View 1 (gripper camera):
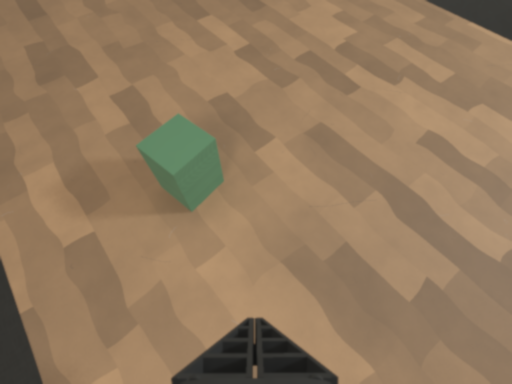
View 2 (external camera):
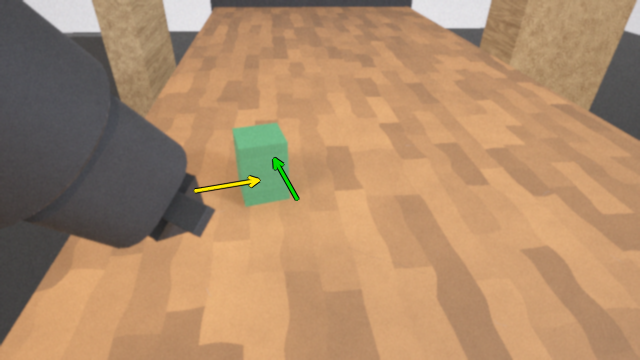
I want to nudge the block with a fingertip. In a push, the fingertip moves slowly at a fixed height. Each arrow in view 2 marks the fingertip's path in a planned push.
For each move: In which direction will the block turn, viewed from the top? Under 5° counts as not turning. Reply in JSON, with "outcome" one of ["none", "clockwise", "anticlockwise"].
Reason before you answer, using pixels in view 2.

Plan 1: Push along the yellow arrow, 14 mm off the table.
Center of mass: (261, 164)
Path: (195, 190) to (258, 180)
The line of the push goes through the center of mass.
That leaves almost no lever to turn it.
Answer: {"outcome": "none"}
